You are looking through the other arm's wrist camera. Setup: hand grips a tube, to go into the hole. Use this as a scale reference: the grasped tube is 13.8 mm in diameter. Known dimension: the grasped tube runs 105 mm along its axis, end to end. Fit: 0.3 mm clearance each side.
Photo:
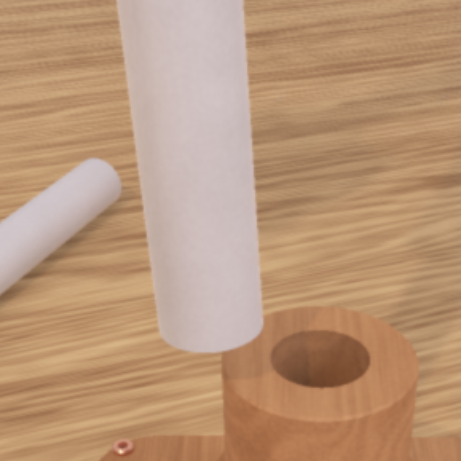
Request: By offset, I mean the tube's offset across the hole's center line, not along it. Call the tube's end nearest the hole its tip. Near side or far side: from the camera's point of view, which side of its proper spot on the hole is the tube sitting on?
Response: Near side
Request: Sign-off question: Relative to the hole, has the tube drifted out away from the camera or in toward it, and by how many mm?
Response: In toward the camera, 4.9 mm
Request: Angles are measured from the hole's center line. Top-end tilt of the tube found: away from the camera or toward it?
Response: The top end is tilted 3° away from the camera.
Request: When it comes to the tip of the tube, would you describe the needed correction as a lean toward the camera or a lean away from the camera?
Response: Away
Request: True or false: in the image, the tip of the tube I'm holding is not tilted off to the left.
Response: True
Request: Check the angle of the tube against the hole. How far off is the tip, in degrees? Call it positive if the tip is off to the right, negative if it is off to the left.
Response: +3°
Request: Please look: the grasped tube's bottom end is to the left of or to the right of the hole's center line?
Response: Left
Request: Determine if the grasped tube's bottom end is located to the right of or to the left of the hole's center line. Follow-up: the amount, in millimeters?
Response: Left, 15.0 mm
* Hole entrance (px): (320, 357)
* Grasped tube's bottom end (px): (211, 325)
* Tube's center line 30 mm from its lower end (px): (190, 103)
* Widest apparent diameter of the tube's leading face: 104 px
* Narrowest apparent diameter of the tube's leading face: 52 px
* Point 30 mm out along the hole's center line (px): (326, 163)
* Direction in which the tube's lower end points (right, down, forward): [0.01, 0.82, 0.58]
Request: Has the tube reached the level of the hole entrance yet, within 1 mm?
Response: No
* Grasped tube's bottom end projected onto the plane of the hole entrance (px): (213, 378)
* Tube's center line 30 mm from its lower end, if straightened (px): (201, 109)
